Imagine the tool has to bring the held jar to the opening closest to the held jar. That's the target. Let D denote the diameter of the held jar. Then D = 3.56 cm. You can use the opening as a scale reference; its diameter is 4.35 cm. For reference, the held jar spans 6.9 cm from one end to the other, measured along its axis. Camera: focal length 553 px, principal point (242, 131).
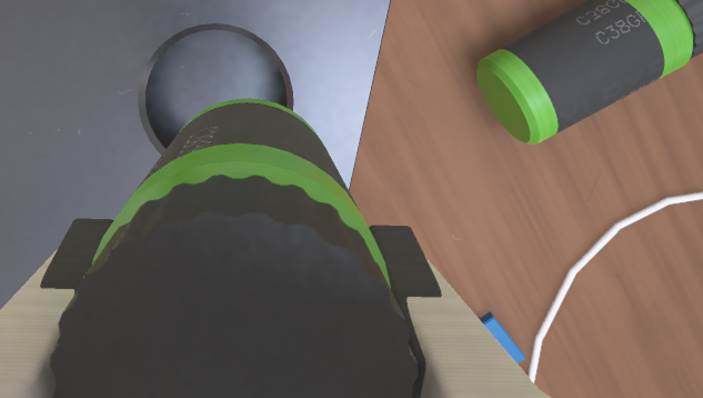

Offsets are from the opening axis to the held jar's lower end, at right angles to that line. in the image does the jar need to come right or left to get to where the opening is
left
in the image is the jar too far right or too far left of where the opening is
too far right
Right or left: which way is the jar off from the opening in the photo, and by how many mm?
Right, 10.6 mm
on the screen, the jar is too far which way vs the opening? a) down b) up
a
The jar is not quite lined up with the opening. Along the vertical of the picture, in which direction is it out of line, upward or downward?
Downward
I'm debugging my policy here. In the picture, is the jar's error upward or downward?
Downward
